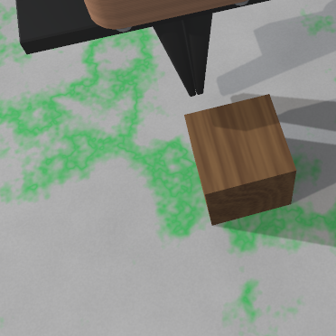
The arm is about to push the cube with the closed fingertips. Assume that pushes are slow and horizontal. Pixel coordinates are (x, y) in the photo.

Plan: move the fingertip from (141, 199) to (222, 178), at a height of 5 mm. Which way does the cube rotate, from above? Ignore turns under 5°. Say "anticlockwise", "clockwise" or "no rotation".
no rotation
